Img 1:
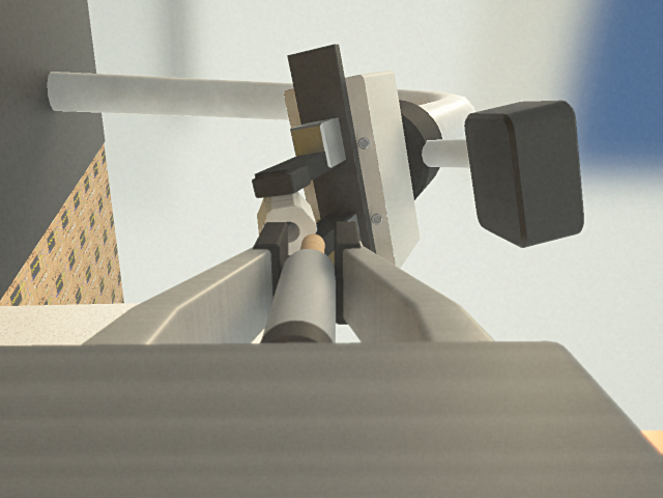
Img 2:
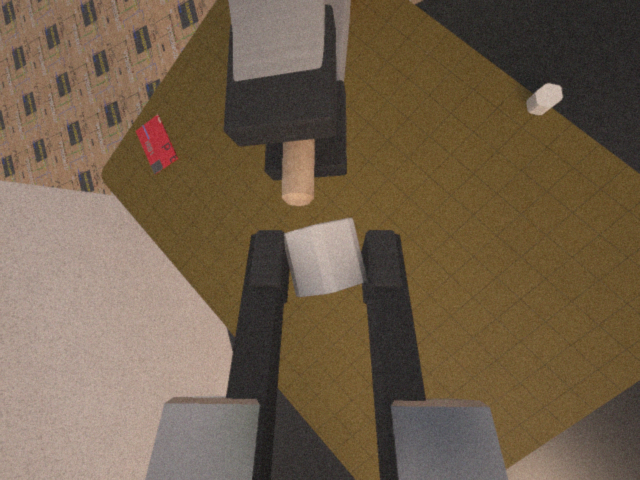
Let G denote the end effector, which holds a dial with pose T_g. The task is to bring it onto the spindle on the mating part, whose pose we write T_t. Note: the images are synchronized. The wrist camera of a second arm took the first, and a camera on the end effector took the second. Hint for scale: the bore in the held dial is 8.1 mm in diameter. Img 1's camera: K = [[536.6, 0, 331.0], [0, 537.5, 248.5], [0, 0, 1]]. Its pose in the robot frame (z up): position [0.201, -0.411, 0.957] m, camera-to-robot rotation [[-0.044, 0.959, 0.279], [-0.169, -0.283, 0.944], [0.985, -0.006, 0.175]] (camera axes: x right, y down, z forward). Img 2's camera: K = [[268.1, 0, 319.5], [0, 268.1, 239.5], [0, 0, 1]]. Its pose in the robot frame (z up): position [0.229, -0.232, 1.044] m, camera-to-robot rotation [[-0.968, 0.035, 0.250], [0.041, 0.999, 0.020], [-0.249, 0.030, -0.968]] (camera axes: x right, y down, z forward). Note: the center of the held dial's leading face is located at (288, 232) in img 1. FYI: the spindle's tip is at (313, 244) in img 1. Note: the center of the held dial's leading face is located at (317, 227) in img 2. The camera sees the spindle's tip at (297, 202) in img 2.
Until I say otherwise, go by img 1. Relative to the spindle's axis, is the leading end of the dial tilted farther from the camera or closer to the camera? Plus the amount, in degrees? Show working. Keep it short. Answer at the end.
Leading end at (288, 232)
10 mm back along its center line: (285, 220)
If it were straight, that would be at (290, 225)
The difference has a component of 4.2 px closer to the camera
At about 2.71 px/mm, that's 4.2 / 2.71 = 1.5 mm
Its rear end leans asin(1.5 / 10) = 9° that way, so its leading end points farther from the camera
=> Farther, 9°
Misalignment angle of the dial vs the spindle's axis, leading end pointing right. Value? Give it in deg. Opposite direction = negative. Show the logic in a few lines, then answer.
Leading end at (288, 232)
10 mm back along its center line: (285, 220)
If it were straight, that would be at (290, 225)
The difference has a component of 5.9 px left
At about 2.8 px/mm, that's 5.9 / 2.8 = 2.1 mm
Its rear end leans asin(2.1 / 10) = 12° that way, so its leading end points right
=> 12
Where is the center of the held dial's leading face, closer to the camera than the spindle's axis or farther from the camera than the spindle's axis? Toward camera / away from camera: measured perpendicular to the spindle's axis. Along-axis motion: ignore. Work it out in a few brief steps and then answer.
Img 1: leading end at (288, 232), spindle at (313, 244)
Img 2: leading end at (317, 227), spindle at (297, 202)
Let g be the gap along the axis, d the offset away from img 1's camera, and s the offset to the right in img 1
s ≈ -9.1 mm
In img 1 it looks 2.9 mm out along the axis: 0.27 g - 0.96 d - 0.09 s = 2.9
In img 2 it looks 6.3 mm out along the axis: 0.96 g + 0.15 d - 0.24 s = 6.3
Solving: g = 4.4 mm, d = -0.9 mm
=> Closer
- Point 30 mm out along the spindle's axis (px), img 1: (316, 223)
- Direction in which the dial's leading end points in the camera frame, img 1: [0.16, 0.46, -0.87]
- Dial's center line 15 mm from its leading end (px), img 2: (330, 281)
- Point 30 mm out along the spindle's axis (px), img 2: (295, 331)
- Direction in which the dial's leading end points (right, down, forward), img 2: [-0.23, -0.97, 0.02]
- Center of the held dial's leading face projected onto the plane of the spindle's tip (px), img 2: (317, 211)
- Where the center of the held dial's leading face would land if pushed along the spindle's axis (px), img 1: (287, 235)
